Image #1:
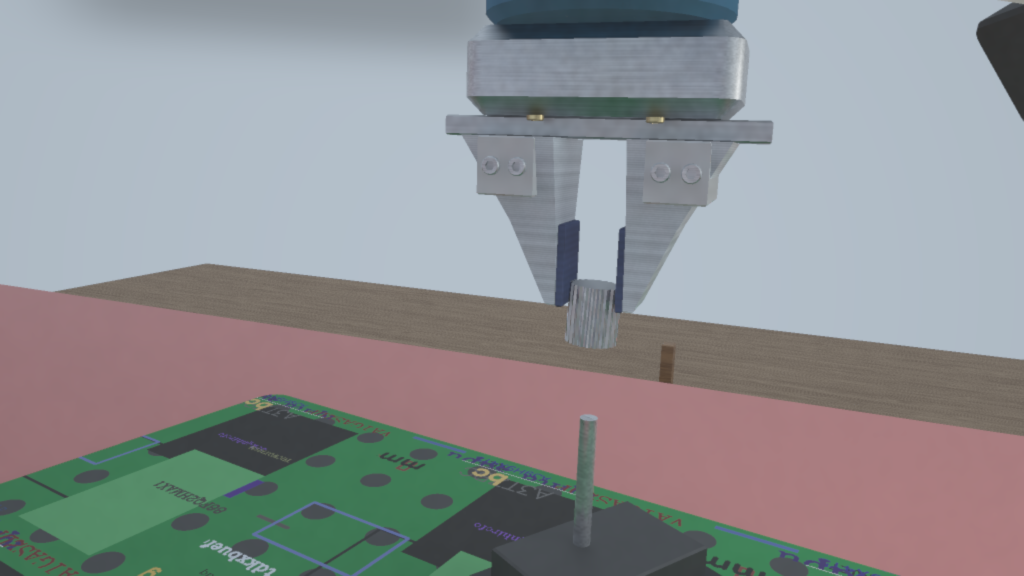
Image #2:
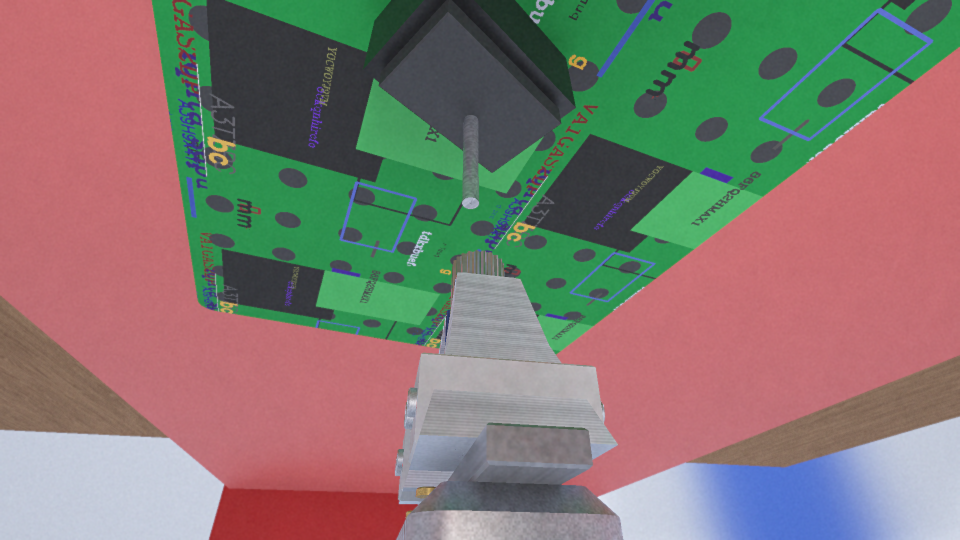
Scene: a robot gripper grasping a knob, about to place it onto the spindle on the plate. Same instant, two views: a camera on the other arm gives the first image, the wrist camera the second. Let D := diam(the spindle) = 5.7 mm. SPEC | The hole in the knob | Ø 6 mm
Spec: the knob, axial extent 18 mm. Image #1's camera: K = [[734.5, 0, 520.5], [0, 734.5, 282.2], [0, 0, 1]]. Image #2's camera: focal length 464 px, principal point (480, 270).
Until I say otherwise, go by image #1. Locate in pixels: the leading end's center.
(590, 341)
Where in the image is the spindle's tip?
(588, 417)
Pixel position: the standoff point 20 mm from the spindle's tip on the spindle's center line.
(592, 357)
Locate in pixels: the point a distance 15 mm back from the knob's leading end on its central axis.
(595, 294)
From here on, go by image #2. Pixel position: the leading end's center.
(478, 266)
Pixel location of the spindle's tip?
(470, 203)
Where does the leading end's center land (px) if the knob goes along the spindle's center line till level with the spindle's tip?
(477, 204)
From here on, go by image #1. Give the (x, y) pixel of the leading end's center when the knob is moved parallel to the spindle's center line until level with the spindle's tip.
(585, 420)
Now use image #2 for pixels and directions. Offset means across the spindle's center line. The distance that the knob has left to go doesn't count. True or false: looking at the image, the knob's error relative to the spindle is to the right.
True
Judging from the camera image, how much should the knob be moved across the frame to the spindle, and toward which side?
2 mm toward the left
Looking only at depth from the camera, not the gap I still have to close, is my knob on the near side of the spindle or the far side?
It's on the far side.
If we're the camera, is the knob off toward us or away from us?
away from us
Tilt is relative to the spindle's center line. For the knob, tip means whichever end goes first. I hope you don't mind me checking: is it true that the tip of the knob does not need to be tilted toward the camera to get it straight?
No
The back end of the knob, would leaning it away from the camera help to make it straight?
Yes
